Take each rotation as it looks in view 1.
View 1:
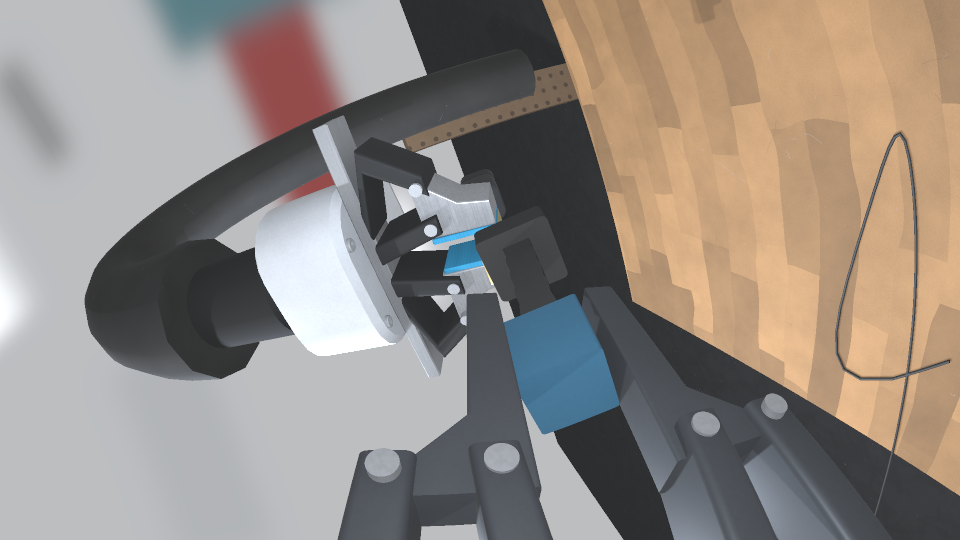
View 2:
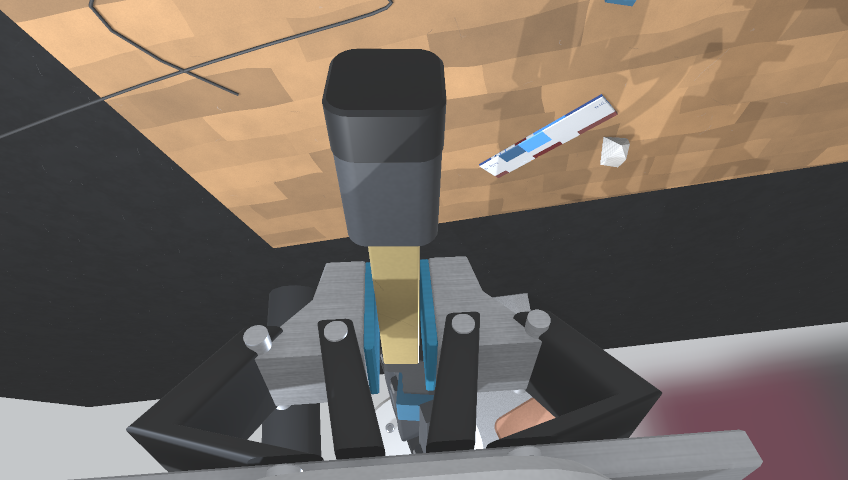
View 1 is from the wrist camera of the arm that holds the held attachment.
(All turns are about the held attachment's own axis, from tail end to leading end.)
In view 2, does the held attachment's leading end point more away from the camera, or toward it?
toward
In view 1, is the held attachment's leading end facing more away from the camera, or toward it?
away
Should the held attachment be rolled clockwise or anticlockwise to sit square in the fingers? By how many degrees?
clockwise, 24°
